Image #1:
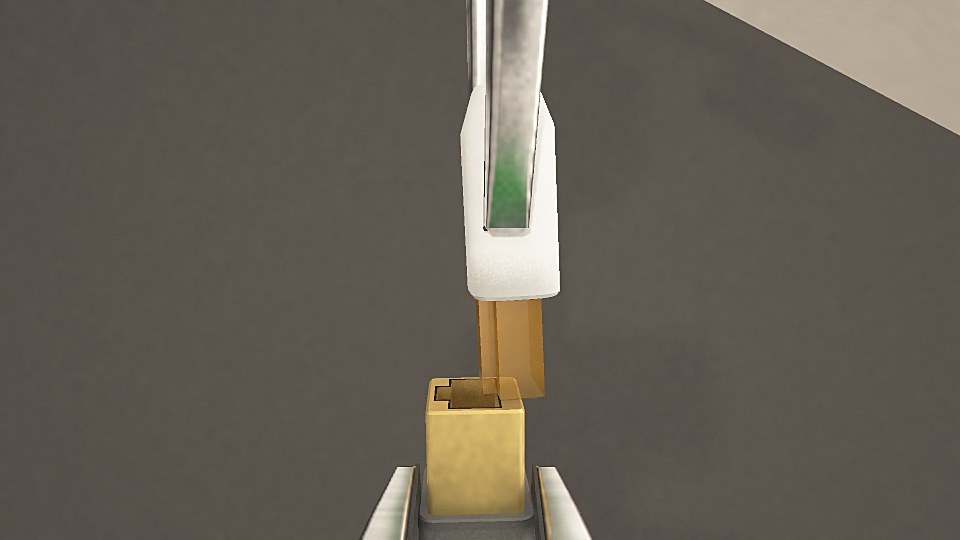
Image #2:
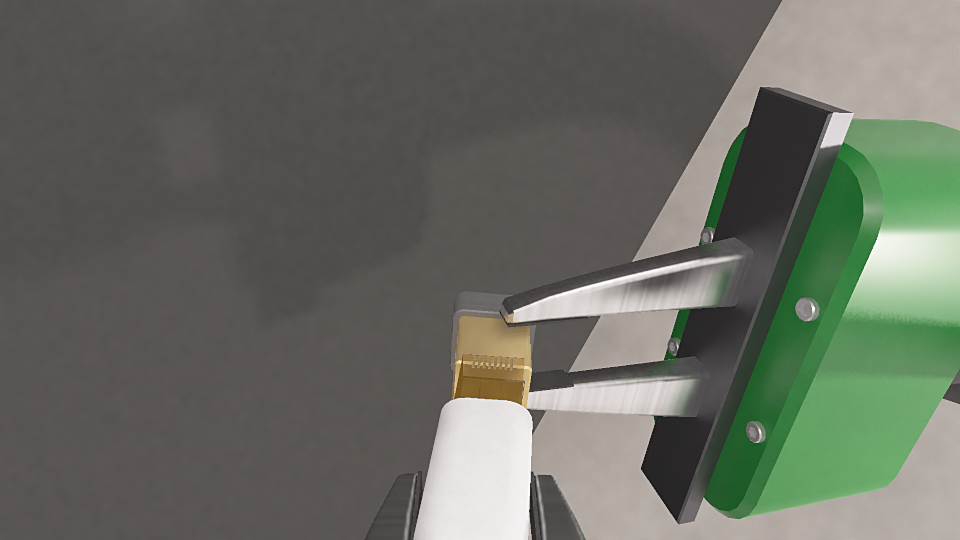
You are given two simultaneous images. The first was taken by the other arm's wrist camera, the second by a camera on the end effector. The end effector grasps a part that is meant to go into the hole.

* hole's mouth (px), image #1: (473, 392)
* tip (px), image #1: (516, 388)
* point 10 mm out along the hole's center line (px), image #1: (473, 330)
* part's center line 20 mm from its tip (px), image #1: (511, 260)
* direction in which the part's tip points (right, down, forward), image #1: [0.05, 0.99, 0.10]
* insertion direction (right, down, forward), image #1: [0.01, 0.99, 0.16]
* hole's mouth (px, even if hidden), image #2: (490, 393)
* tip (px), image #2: (493, 369)
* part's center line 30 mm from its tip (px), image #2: (477, 498)
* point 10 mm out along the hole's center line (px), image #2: (489, 430)
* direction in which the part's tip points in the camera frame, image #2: [0.11, -0.51, 0.86]
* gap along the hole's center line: 0.6 mm
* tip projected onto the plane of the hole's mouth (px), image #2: (493, 367)
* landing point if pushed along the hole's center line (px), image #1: (516, 392)
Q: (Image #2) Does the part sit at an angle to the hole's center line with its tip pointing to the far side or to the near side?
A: near side
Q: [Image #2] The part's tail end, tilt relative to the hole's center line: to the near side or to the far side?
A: far side
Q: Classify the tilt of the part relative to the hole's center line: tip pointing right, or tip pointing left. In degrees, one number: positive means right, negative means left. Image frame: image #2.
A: 4
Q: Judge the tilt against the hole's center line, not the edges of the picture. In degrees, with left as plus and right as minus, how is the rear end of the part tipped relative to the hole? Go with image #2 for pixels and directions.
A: +4°
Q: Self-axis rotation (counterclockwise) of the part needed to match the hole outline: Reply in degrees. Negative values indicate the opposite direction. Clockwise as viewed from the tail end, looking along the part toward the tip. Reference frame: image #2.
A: -4
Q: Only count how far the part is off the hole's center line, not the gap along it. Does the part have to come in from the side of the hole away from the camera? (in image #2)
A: No
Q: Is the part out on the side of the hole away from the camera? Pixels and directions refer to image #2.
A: No
